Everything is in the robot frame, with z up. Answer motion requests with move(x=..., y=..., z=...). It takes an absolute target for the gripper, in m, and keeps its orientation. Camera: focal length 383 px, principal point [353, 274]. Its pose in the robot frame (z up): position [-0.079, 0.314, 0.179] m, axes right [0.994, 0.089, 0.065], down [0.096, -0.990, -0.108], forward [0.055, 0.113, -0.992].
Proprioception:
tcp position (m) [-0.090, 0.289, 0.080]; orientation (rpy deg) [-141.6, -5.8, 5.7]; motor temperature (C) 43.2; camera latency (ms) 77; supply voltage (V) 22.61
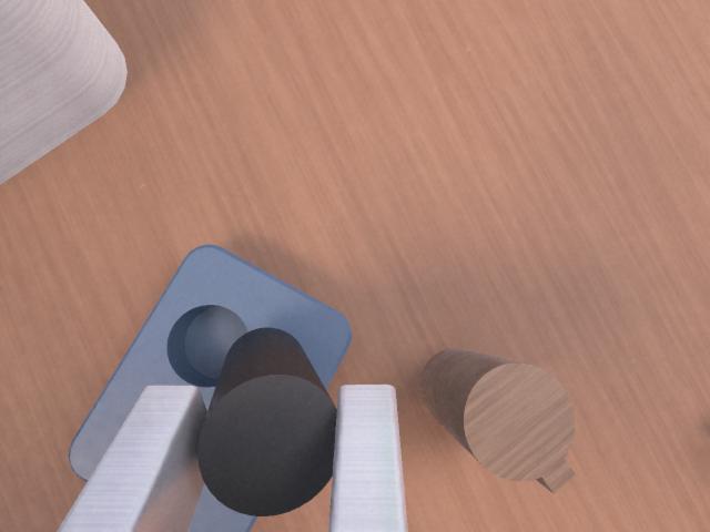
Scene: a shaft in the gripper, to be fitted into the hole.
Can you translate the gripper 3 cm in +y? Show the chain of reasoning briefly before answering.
Now at [-0.090, 0.289, 0.080]
Move by [0.000, 0.030, 0.000]
x: -0.090 + 0.000 = -0.090
y: 0.289 + 0.030 = 0.319
z: 0.080 + 0.000 = 0.080
Answer: move(x=-0.090, y=0.319, z=0.080)
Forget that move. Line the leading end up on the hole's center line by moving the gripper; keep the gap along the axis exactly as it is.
move(x=-0.115, y=0.294, z=0.080)
